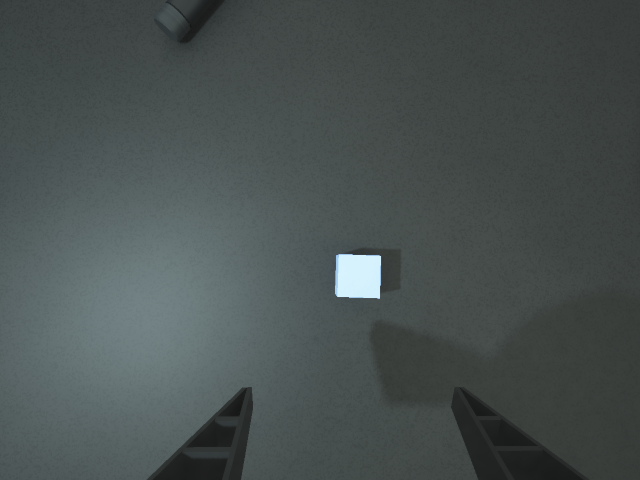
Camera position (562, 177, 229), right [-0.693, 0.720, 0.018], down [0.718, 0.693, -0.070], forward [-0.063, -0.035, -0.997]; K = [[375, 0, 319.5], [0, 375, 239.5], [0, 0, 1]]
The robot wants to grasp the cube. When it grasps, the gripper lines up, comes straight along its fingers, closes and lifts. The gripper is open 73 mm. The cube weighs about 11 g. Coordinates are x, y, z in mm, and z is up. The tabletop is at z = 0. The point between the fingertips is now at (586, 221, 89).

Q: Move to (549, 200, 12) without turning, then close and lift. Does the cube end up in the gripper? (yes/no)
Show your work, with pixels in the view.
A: Open fingertips: (294, 276) and (420, 276)
Their height above the table: 12 mm
Way in: clear.
The fingers overlap it by 14 mm from their tips.
Width at the pads: 23 mm
Once gripped, the pads press on it head-on.
Weight: about 11 g
Center of mass: (356, 275)
The pads can hold that.
Answer: yes

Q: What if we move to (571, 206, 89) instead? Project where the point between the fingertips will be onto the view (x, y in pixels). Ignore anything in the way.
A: (352, 337)

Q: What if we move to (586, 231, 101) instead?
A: (379, 432)
